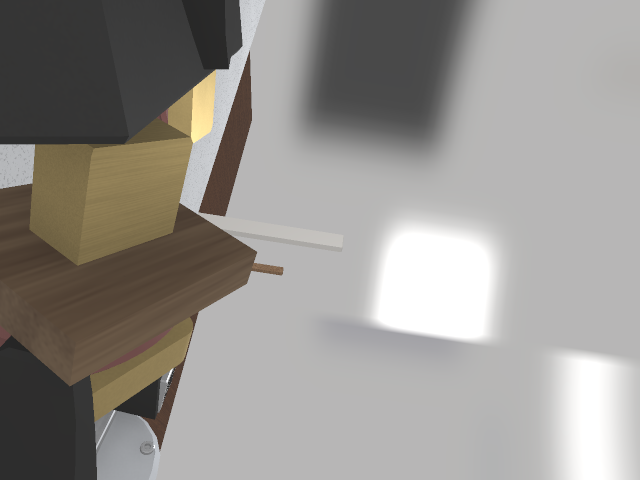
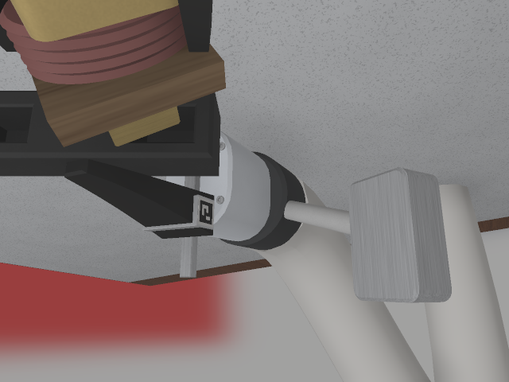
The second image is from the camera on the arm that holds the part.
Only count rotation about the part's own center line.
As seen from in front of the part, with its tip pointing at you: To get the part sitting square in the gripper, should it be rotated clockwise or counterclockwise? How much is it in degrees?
Counterclockwise, 29°
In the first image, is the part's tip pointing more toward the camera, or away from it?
Toward
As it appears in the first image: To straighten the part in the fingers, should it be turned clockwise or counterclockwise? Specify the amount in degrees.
Counterclockwise, 29°
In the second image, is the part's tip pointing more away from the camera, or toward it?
Away
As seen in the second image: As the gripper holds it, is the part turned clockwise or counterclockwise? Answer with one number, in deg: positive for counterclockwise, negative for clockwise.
29
